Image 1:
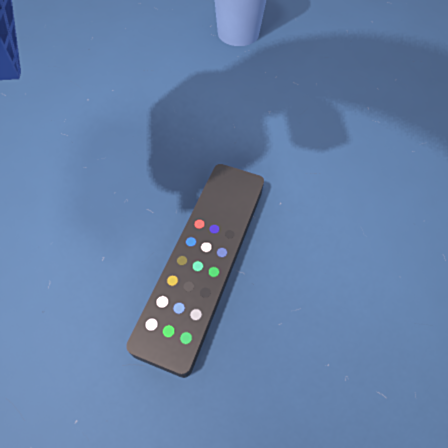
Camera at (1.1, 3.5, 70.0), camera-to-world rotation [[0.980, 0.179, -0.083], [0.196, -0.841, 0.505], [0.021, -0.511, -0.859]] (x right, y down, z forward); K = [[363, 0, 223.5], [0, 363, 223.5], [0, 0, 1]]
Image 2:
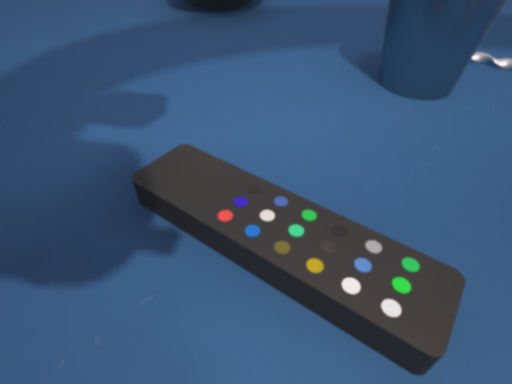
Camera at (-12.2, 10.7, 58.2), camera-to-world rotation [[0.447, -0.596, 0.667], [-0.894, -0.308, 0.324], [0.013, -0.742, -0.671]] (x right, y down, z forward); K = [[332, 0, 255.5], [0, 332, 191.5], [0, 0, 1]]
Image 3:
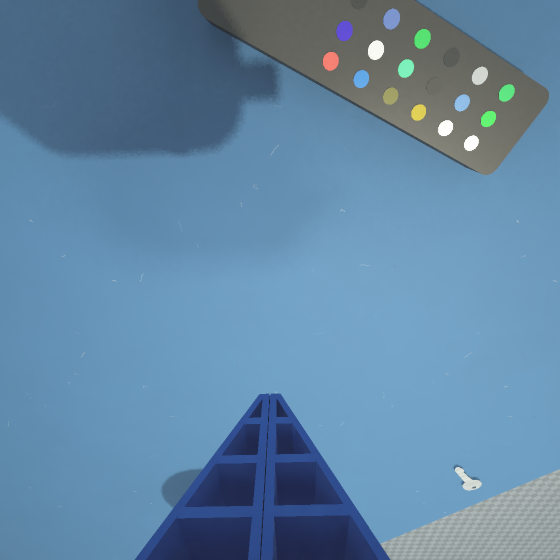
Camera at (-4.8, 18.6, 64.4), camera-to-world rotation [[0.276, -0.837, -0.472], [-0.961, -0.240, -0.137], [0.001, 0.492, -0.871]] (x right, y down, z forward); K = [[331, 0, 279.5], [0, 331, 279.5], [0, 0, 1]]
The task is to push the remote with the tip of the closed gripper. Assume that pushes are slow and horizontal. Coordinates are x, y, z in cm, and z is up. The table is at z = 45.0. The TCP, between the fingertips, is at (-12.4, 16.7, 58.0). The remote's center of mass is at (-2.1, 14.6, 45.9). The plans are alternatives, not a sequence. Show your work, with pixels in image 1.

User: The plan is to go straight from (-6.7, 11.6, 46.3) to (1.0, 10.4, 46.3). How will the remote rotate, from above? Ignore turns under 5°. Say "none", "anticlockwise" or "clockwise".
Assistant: Center of mass: (204, 257)
Path: (130, 280) to (236, 319)
Looking along the push, its line passes 3.7 cm right of the center of mass.
Pushing on the right turns it counterclockwise.
Answer: anticlockwise

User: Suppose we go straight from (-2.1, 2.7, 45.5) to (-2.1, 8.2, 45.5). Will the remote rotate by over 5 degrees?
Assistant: Center of mass: (204, 257)
Path: (158, 441) to (182, 345)
The line of the push goes through the center of mass.
That leaves almost no lever to turn it.
Answer: No
